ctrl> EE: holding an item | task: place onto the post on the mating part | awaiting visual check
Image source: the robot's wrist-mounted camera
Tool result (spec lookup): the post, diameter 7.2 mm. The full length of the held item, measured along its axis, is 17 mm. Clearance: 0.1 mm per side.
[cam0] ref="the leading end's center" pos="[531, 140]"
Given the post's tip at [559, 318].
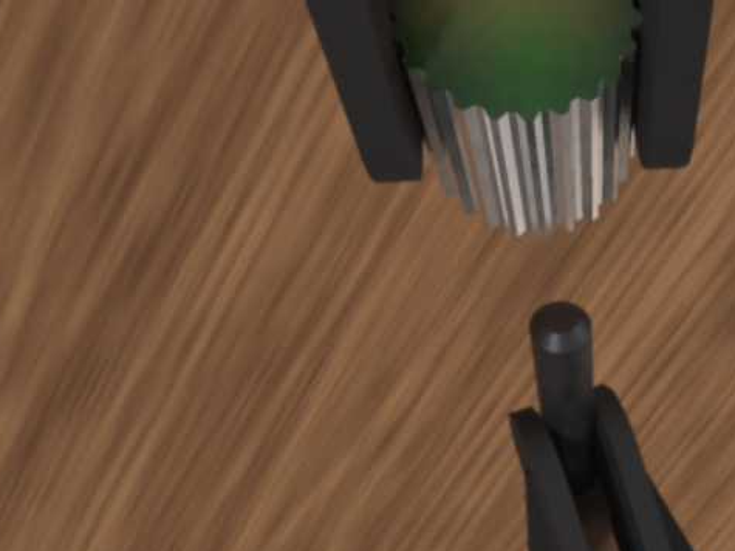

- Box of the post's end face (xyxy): [541, 303, 578, 334]
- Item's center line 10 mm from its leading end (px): [522, 69]
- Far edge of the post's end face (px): [558, 303]
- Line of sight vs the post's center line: 36.2 degrees
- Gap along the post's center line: 26.2 mm
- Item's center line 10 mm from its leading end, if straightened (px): [521, 42]
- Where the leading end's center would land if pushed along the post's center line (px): [548, 319]
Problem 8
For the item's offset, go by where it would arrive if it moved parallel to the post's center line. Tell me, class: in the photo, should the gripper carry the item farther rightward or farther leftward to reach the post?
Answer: It should carry it farther rightward.
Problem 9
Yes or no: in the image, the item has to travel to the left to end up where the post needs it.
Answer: No
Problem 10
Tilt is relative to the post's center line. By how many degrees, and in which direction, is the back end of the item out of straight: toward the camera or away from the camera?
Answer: 14.3°, toward the camera
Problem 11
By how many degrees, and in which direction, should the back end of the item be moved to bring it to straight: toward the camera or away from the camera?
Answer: 14.3°, away from the camera
